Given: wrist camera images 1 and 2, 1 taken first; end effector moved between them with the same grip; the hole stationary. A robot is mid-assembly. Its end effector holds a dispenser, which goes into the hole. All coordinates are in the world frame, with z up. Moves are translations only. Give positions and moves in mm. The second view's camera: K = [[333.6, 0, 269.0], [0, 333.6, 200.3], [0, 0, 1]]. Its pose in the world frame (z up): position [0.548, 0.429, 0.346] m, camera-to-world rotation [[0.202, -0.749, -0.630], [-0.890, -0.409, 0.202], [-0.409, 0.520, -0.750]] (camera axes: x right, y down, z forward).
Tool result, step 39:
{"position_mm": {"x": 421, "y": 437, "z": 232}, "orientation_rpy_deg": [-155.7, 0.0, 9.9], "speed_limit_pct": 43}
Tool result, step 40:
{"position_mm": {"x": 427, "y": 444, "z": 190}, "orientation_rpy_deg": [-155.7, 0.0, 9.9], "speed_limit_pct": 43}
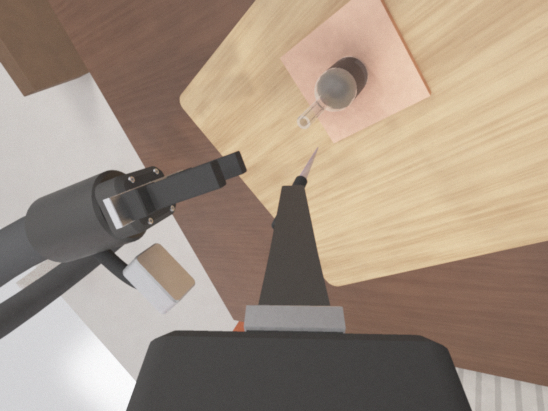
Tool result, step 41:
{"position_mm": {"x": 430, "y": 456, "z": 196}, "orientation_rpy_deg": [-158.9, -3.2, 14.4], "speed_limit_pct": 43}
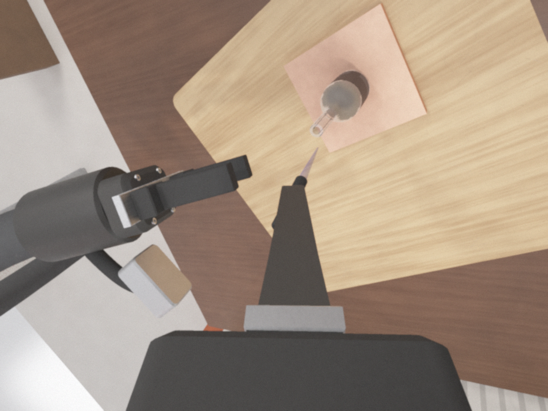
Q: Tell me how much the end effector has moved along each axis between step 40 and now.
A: {"x": 3, "y": 12, "z": 6}

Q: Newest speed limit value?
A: 43%

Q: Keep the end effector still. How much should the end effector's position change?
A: {"x": 0, "y": 0, "z": 0}
